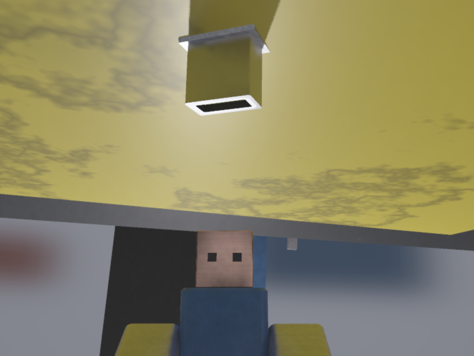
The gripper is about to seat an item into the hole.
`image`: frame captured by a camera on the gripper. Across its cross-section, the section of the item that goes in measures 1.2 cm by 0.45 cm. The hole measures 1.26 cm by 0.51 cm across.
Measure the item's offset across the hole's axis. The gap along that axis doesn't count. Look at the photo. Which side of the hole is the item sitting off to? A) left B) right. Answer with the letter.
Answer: B

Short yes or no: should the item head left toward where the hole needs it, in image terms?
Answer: Yes

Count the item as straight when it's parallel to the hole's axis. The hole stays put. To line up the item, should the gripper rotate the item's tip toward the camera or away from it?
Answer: Rotate the tip 3.5° toward the camera.

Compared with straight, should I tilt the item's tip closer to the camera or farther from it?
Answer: Closer to the camera.
